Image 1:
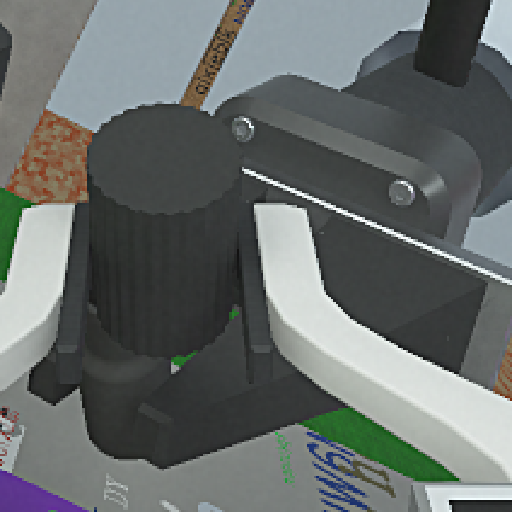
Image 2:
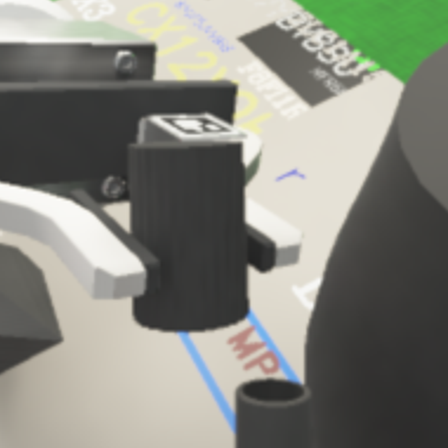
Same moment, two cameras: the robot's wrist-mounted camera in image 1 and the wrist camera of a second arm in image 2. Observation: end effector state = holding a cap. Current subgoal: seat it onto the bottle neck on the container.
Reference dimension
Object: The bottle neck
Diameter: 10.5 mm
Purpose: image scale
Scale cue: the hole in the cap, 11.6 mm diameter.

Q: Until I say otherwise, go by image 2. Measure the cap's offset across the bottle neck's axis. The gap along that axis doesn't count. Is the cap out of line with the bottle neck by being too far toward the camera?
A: No
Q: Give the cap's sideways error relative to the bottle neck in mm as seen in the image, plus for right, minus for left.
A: -11.5 mm
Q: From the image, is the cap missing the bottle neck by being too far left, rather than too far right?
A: Yes
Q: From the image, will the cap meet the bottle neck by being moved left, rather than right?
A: No
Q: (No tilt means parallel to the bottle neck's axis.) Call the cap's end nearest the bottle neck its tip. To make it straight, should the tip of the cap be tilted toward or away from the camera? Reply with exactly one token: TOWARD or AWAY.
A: TOWARD
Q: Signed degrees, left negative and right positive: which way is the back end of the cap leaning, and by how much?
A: -2°
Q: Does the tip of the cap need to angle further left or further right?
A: Further left
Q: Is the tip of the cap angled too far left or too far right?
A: Too far right
